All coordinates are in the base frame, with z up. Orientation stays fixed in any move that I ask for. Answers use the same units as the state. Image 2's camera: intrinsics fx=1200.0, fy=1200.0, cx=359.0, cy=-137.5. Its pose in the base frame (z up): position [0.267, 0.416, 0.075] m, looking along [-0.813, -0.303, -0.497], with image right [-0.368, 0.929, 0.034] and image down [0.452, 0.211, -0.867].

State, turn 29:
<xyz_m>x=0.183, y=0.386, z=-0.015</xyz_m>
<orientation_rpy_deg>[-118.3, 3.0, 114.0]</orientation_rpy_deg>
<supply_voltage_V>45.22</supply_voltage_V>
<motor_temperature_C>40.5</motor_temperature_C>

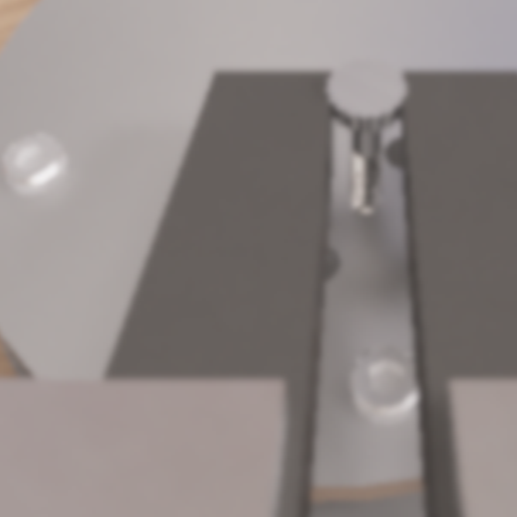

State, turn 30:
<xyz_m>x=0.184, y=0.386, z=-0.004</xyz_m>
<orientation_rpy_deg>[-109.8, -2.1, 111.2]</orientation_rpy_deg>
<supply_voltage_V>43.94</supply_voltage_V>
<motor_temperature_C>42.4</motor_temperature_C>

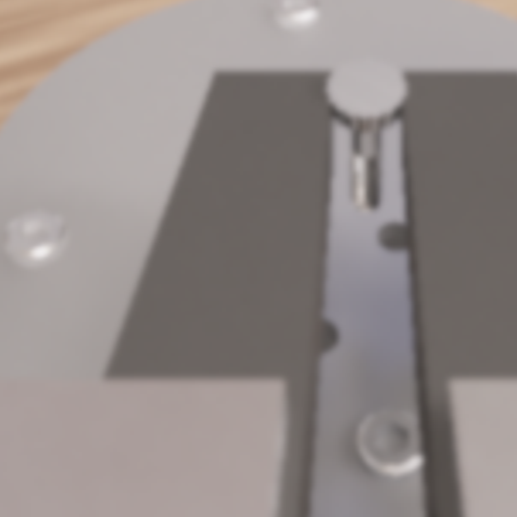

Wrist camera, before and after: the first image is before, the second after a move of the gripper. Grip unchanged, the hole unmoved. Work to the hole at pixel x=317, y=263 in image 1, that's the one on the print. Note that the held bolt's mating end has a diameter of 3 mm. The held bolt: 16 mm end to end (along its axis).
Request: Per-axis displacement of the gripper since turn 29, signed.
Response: x=0.001, y=0.000, z=0.011
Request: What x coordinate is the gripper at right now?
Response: 0.184
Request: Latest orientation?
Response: [-109.8, -2.1, 111.2]
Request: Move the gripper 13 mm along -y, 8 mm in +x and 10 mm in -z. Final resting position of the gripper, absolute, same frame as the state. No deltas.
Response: x=0.192, y=0.373, z=-0.014
